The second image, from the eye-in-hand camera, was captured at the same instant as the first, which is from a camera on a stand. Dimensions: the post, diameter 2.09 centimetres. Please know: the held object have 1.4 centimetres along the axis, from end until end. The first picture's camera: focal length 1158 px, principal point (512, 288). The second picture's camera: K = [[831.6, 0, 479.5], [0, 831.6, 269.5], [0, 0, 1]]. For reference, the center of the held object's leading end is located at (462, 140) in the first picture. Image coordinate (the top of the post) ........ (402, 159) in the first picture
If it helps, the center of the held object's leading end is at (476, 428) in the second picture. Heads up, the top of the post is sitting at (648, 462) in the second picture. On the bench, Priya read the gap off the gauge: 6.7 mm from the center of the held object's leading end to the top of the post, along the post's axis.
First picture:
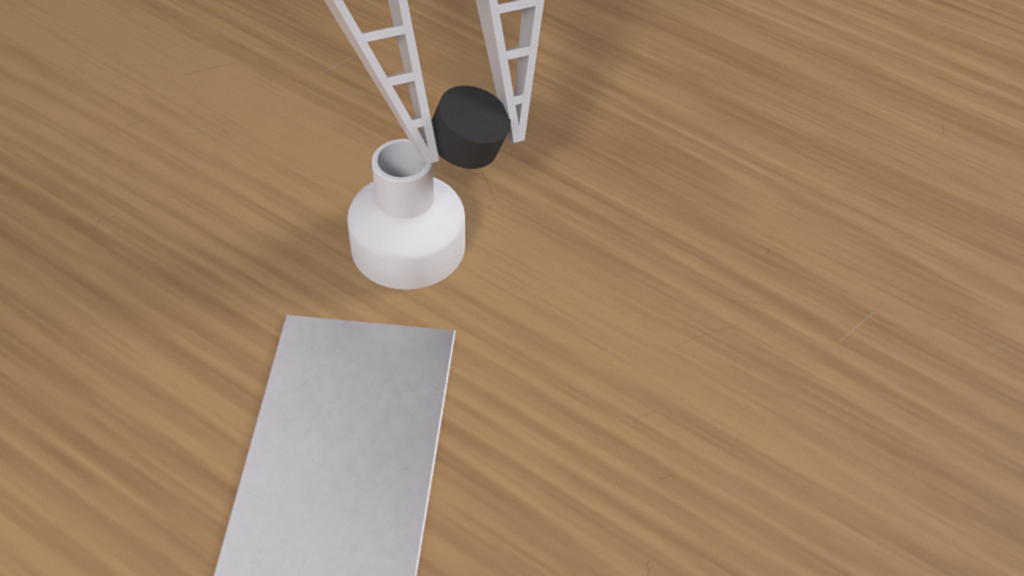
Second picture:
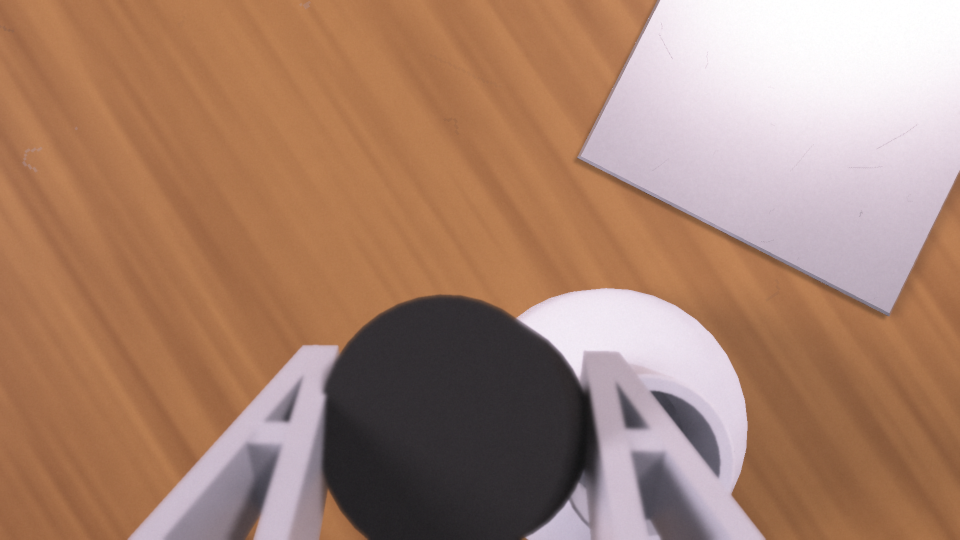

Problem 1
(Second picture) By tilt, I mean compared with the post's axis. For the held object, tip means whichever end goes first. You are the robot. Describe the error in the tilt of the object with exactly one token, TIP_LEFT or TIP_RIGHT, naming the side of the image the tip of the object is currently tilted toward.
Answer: TIP_RIGHT
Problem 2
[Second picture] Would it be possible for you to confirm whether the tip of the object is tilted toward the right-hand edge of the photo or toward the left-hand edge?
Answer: It is tilted toward the right-hand edge.
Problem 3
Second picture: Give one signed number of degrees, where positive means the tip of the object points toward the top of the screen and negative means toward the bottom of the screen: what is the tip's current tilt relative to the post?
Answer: -10
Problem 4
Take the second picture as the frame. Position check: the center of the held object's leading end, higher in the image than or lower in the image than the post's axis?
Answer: higher
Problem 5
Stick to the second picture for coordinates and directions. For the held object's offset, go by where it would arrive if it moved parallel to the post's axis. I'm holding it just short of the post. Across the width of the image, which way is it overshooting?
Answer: To the left.
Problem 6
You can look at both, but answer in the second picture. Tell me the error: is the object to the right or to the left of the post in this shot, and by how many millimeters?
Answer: To the left, 20.3 millimeters
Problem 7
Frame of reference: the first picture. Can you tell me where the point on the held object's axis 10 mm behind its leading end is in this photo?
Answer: (472, 121)
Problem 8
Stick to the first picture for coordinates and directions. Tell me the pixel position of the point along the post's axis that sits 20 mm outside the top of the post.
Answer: (399, 116)
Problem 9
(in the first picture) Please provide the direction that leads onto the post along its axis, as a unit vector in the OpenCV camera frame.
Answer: [-0.02, 0.63, 0.78]
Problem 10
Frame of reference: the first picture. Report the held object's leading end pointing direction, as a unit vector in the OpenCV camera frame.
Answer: [-0.34, 0.55, 0.77]
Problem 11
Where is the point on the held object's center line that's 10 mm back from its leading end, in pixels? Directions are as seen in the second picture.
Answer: (449, 426)
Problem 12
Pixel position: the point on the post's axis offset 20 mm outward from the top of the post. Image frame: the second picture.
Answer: (692, 503)
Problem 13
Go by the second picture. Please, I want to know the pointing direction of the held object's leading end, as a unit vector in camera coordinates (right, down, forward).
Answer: [0.27, 0.20, 0.94]
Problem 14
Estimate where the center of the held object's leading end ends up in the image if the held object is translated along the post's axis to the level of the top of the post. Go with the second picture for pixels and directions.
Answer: (476, 420)
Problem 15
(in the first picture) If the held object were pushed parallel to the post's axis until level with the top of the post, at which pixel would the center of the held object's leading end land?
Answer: (463, 154)
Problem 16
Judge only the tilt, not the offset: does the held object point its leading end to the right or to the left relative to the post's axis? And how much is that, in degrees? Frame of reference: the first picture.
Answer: 18 degrees left
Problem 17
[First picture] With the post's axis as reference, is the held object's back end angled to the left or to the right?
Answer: right
